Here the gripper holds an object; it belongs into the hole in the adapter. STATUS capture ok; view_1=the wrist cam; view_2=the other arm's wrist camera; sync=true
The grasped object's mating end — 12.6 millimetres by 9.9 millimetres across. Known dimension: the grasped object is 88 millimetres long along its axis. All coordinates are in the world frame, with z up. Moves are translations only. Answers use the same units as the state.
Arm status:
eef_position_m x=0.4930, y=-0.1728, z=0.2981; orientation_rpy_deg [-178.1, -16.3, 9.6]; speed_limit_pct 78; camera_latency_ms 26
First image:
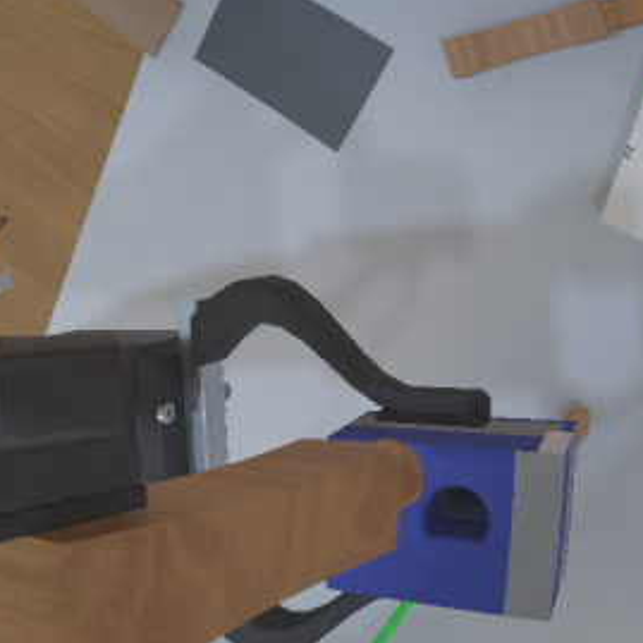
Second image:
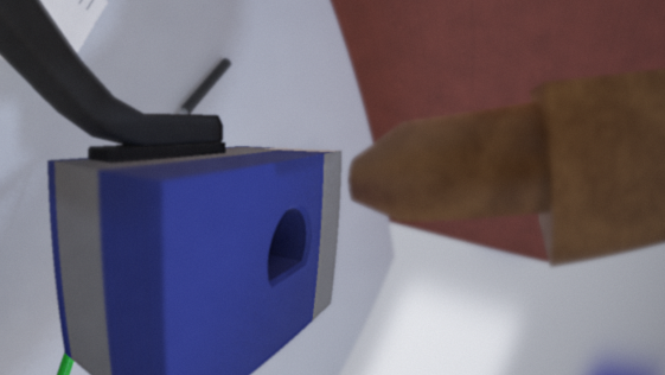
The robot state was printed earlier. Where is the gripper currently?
x=0.4930, y=-0.1728, z=0.2981
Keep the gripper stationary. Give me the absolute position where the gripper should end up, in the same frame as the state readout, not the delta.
x=0.4930, y=-0.1728, z=0.2981
